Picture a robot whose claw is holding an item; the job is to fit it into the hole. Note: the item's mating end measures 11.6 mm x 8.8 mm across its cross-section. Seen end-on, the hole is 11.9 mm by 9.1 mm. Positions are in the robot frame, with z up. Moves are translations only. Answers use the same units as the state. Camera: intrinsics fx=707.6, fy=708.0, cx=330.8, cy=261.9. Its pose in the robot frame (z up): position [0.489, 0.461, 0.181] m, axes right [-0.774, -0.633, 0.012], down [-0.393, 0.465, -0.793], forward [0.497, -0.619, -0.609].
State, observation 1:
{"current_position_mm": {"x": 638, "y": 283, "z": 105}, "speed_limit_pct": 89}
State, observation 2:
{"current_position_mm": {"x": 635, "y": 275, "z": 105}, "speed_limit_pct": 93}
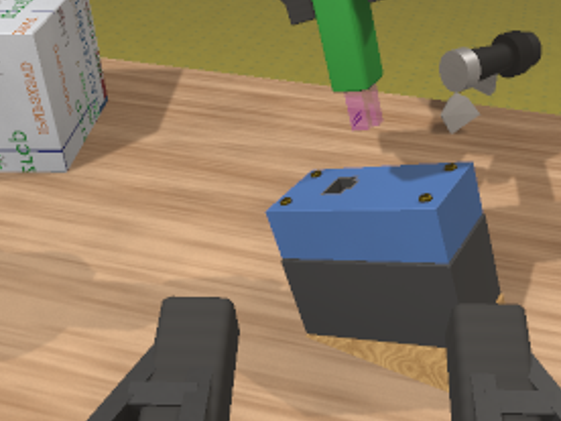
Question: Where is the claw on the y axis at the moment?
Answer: 275 mm
